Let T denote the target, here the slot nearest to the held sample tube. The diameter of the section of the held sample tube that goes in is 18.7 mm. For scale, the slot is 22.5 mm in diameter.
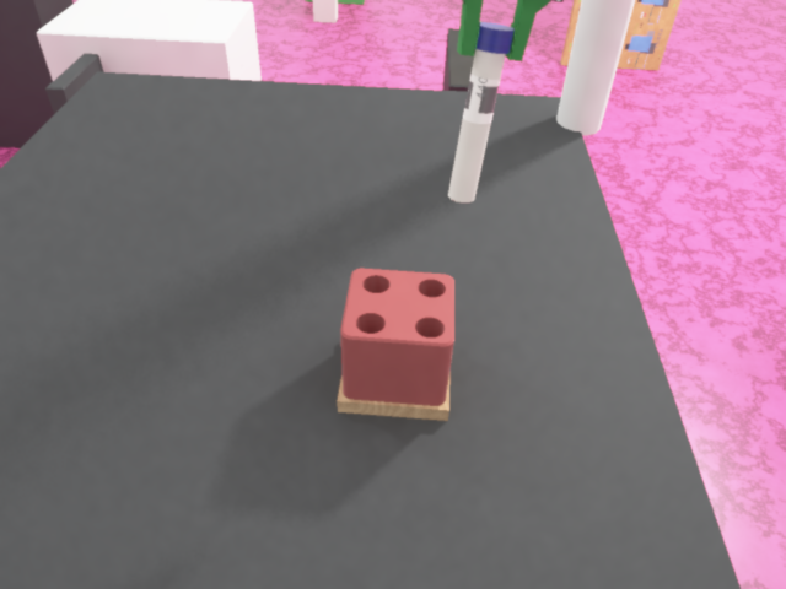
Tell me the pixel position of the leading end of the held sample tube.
(461, 198)
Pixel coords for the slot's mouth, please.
(431, 288)
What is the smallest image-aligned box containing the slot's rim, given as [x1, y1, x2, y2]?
[417, 279, 445, 297]
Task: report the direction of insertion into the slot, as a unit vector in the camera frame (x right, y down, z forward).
[-0.03, 0.74, 0.67]
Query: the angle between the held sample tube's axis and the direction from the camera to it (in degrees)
67
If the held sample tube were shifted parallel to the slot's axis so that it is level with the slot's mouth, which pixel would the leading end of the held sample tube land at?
(449, 290)
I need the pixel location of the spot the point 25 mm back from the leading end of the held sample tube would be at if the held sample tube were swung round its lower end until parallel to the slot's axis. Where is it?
(464, 167)
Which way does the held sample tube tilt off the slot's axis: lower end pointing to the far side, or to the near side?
near side
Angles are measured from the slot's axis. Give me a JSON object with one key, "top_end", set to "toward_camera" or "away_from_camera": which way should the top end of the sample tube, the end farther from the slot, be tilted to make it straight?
{"top_end": "toward_camera"}
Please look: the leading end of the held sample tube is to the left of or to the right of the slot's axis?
right
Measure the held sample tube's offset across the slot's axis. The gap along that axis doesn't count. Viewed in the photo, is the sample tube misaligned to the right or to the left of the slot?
Right
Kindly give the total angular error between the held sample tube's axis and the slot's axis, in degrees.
11
